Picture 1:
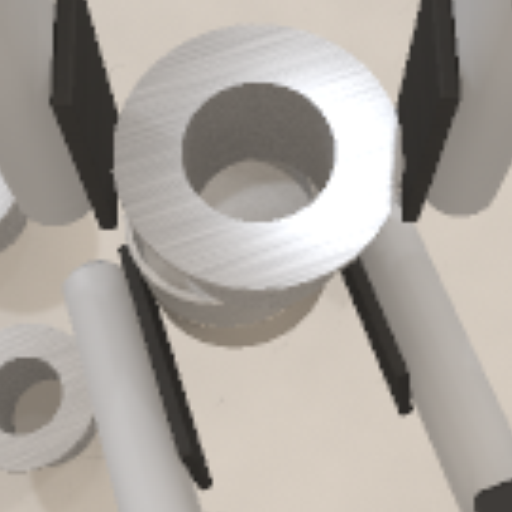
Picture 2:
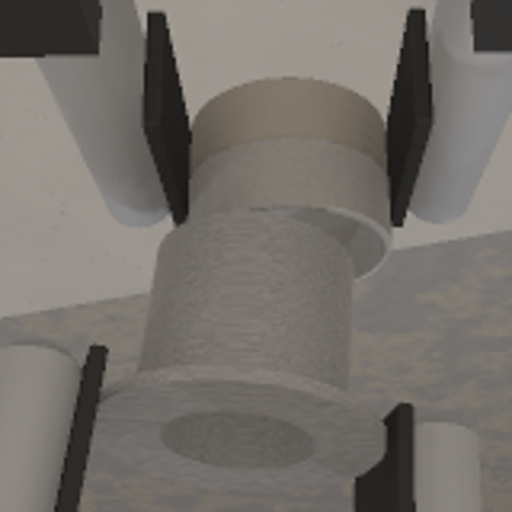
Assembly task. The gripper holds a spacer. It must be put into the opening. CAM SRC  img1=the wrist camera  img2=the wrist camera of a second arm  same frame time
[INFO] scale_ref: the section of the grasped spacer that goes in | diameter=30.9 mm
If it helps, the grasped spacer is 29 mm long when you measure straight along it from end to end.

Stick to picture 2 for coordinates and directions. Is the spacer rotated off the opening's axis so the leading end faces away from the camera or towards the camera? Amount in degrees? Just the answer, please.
away, 6 degrees
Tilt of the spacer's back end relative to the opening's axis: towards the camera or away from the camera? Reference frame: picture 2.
towards
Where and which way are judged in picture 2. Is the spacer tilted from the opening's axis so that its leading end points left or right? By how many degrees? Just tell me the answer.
right, 5 degrees
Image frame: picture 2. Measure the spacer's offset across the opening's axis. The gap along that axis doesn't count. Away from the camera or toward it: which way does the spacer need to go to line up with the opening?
away
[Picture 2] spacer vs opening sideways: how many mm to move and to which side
5.6 mm, right
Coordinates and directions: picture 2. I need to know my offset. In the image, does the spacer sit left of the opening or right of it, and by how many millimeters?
Left of it, 5.6 mm
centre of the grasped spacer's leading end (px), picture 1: x=260, y=219
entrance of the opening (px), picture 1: x=221, y=210
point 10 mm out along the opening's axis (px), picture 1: x=212, y=185
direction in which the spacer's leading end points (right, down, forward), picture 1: [-0.04, 0.37, 0.93]
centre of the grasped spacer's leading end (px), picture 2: x=255, y=266
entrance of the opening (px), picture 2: x=290, y=253
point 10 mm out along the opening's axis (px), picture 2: x=290, y=309
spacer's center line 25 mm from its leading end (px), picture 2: x=240, y=416
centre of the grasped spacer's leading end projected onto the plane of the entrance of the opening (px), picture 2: x=255, y=236
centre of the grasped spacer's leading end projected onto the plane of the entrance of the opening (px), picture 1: x=263, y=232
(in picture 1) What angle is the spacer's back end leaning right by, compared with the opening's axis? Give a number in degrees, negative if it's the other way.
5
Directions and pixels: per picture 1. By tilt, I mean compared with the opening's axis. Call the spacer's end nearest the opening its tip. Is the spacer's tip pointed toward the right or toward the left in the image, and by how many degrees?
Toward the left, 5°
